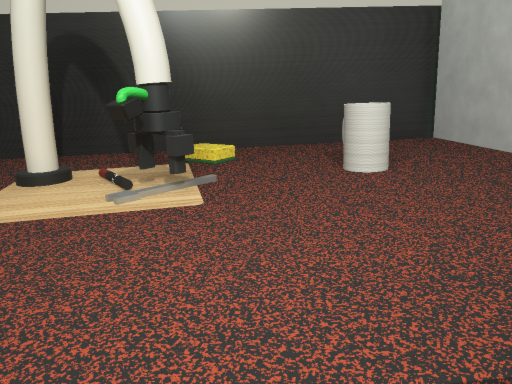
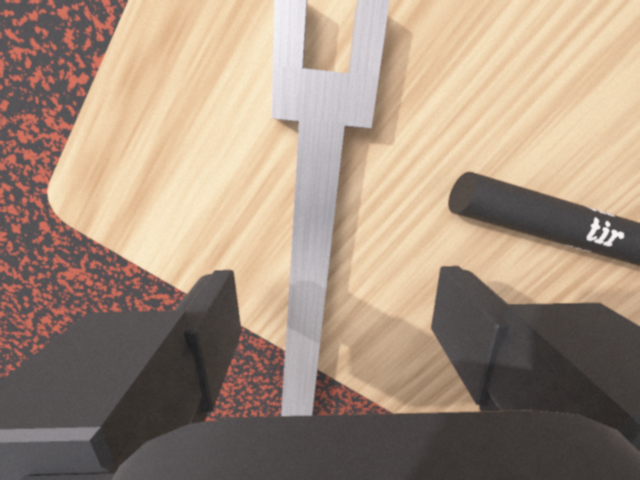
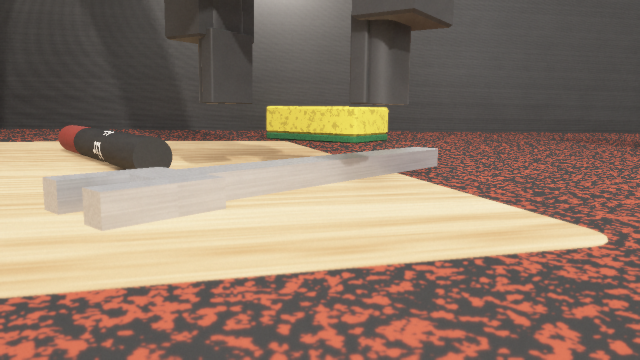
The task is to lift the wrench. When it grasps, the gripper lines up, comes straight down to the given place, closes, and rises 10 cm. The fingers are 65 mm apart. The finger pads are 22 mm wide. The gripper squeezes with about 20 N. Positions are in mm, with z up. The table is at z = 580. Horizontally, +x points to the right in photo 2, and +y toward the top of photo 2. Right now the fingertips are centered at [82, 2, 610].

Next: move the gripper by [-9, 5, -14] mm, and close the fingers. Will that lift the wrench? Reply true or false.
false

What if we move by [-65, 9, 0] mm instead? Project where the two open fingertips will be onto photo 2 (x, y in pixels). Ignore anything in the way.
[30, 281] and [236, 277]

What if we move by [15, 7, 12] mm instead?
[280, 305] and [508, 300]

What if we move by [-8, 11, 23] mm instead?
[176, 317] and [446, 311]
